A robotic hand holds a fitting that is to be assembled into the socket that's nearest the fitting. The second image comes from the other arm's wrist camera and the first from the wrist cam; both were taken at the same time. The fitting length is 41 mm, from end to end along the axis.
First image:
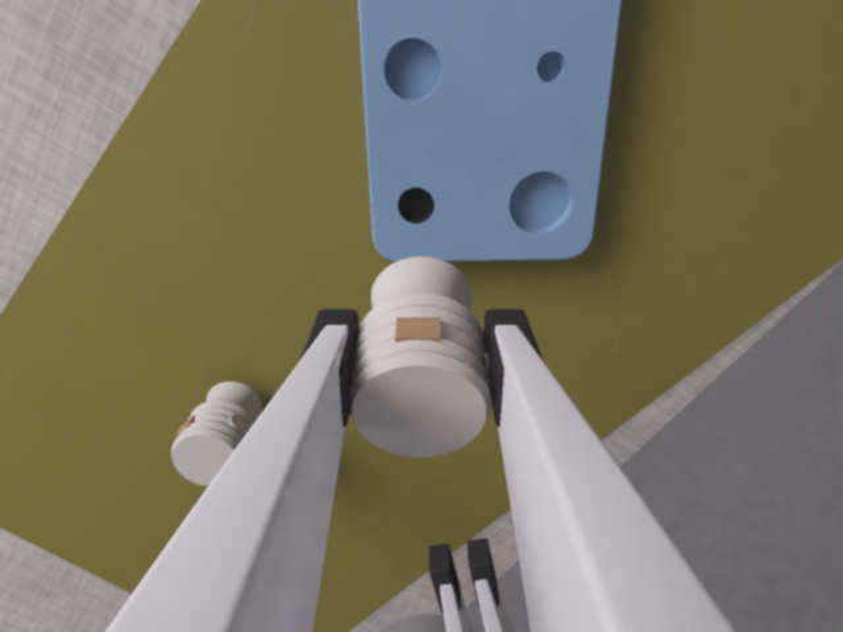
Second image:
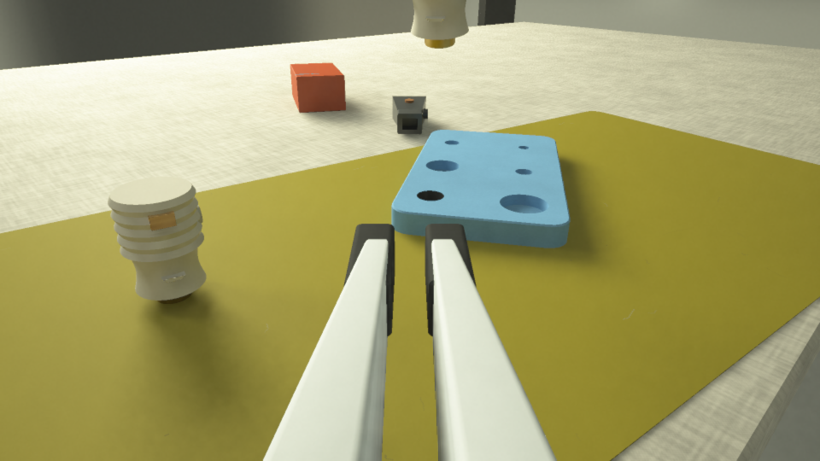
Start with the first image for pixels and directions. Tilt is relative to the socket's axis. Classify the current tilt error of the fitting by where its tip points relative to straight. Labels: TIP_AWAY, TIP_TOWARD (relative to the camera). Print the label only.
TIP_TOWARD
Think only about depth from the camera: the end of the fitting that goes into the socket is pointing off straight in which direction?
Toward the camera
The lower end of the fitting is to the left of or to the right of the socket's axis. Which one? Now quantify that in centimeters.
0.20 cm right
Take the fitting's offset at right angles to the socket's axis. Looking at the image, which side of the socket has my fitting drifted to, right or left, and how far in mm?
Right, 2.0 mm
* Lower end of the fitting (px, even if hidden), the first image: [422, 286]
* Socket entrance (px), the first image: [416, 205]
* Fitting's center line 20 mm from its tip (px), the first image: [420, 340]
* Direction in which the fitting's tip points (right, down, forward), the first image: [0.01, -0.62, 0.79]
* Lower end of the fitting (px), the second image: [439, 43]
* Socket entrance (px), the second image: [430, 195]
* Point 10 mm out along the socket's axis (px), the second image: [431, 175]
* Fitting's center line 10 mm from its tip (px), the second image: [439, 18]
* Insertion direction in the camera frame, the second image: [-0.01, 0.90, 0.44]
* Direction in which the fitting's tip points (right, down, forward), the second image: [0.04, 0.79, 0.61]
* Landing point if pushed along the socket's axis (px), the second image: [434, 196]
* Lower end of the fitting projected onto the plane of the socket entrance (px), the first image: [421, 207]
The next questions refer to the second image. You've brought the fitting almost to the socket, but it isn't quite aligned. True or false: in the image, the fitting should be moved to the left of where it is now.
True
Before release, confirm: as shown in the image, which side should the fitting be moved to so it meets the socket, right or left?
Left
